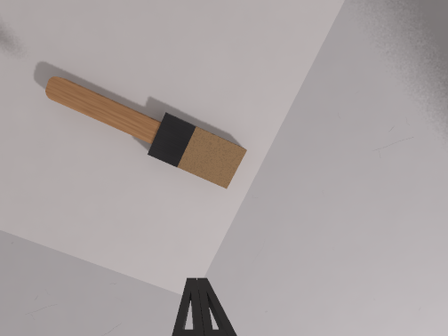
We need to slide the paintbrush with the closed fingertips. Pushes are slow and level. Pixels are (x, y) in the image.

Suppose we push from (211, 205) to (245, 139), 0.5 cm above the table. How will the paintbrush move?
It slides, and turns counterclockwise by about 25° (seen from above).
